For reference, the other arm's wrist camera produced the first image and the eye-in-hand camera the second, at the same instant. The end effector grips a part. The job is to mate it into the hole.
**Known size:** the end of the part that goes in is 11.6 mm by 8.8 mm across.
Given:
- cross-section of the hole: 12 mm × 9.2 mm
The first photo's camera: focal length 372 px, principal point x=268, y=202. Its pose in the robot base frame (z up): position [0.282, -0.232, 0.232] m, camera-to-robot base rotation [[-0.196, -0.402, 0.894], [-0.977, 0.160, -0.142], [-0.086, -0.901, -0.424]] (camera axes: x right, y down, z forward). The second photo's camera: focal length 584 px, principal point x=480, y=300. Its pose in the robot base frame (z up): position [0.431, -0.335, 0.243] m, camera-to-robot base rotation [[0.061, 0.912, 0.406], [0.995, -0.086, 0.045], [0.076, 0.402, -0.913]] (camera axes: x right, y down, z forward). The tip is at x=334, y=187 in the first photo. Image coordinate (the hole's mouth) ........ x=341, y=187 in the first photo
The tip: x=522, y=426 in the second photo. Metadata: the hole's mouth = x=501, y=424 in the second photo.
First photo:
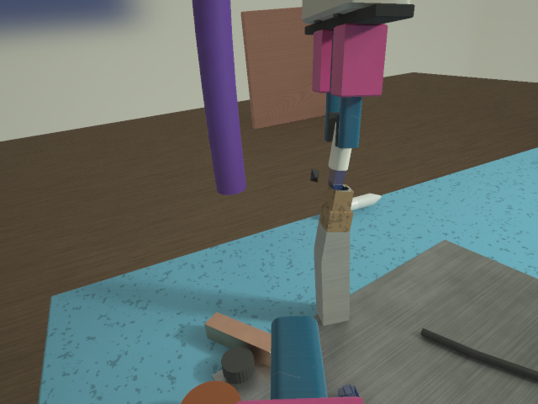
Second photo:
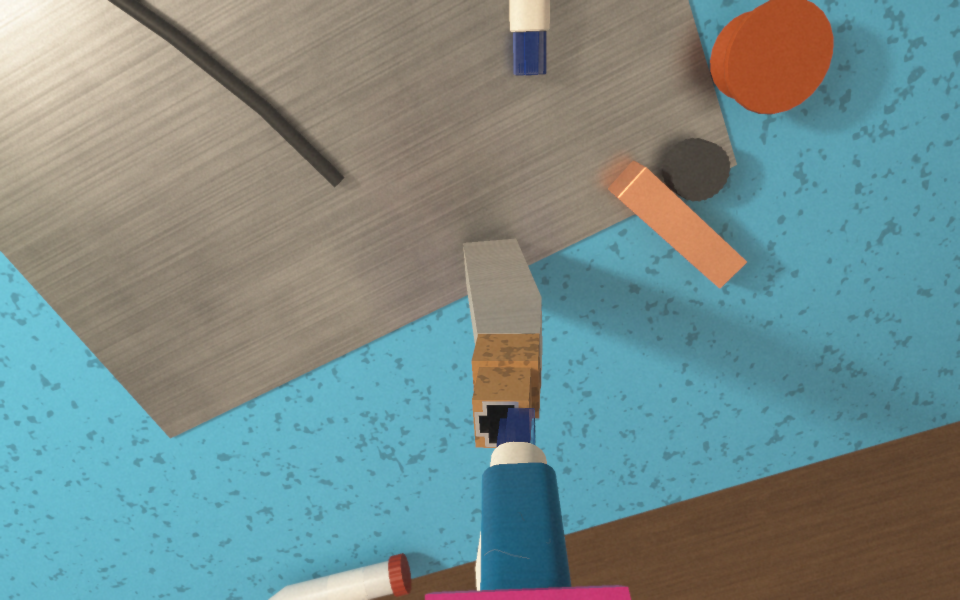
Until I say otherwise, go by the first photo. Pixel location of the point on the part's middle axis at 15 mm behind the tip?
x=337, y=167
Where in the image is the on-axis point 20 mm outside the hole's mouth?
x=346, y=161
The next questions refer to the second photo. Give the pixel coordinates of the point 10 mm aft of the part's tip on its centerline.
x=520, y=451
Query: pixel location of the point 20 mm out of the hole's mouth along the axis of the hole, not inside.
x=494, y=478
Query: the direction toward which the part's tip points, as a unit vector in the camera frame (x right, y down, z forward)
[0.11, -0.41, 0.90]
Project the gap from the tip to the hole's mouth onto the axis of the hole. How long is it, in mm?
0 mm
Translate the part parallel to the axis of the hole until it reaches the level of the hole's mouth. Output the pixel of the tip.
x=522, y=426
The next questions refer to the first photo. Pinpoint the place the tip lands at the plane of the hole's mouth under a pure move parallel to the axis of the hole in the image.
x=334, y=187
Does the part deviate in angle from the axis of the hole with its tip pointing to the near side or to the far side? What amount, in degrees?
0.0 degrees
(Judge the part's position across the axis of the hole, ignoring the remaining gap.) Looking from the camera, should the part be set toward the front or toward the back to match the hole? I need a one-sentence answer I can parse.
It should be set toward the back.
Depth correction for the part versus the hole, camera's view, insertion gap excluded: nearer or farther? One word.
farther
